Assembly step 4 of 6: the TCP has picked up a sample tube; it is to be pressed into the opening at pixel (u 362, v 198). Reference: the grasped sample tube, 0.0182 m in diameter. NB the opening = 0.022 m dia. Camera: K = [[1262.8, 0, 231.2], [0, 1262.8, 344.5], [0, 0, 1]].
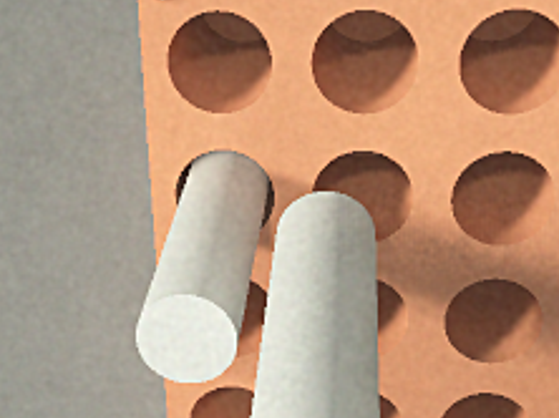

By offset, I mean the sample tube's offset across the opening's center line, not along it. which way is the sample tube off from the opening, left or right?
left
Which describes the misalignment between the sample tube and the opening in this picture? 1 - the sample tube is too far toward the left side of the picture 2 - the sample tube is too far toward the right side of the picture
1
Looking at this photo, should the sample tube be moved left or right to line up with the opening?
It should be moved right.
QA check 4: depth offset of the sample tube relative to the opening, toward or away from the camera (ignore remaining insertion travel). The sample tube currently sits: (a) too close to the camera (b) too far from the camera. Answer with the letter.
a
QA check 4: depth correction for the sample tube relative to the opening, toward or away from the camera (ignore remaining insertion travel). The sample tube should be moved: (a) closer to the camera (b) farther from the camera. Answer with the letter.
b
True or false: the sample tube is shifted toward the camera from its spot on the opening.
True
